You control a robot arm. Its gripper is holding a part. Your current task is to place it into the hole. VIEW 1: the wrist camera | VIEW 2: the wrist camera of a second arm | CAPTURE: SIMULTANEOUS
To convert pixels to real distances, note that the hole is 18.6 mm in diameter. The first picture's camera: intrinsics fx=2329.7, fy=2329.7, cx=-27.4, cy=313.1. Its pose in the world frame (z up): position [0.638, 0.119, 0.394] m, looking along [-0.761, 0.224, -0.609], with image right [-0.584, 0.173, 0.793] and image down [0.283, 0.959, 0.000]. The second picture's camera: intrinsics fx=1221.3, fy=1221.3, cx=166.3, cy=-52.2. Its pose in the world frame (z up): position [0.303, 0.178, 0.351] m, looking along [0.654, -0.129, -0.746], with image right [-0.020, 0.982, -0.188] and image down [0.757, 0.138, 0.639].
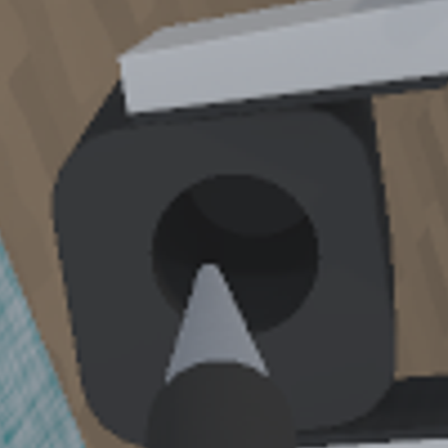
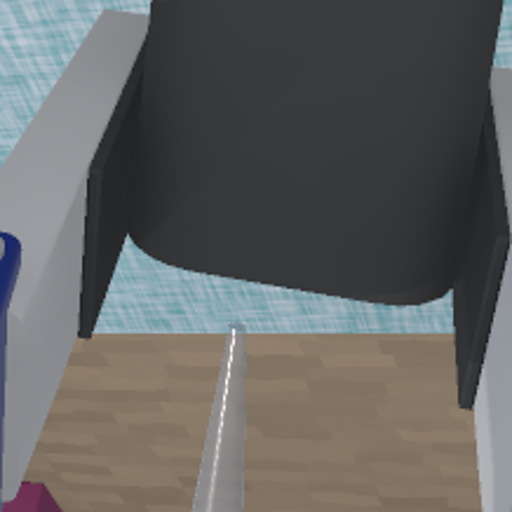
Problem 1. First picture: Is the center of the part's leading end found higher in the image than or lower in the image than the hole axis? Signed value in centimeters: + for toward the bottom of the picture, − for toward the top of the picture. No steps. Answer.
-0.18
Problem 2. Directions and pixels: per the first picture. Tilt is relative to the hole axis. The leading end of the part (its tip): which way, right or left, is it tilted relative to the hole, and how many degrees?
Left, 5°
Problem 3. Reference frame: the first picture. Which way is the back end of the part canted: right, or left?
It's canted right.
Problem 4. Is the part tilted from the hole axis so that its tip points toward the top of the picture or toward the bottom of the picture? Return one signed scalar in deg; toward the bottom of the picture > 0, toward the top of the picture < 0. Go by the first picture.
-1
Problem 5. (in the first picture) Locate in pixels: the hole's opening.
(234, 255)
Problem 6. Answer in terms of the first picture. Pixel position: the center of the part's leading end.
(209, 273)
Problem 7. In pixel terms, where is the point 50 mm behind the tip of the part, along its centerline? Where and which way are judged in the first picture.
(219, 421)
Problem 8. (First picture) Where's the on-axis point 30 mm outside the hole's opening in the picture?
(218, 325)
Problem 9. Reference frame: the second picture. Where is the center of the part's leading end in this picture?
(238, 326)
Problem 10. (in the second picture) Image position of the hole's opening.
(269, 218)
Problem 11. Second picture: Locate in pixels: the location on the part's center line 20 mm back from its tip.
(222, 472)
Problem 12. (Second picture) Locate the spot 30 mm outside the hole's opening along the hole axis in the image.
(239, 435)
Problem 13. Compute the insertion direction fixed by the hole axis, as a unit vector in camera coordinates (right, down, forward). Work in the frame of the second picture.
[0.10, -0.96, -0.24]
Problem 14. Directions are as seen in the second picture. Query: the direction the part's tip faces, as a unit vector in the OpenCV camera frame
[0.09, -0.98, -0.16]
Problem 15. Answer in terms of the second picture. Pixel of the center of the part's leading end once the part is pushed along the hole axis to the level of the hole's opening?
(253, 209)
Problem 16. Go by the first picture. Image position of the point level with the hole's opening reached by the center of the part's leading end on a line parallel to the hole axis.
(218, 239)
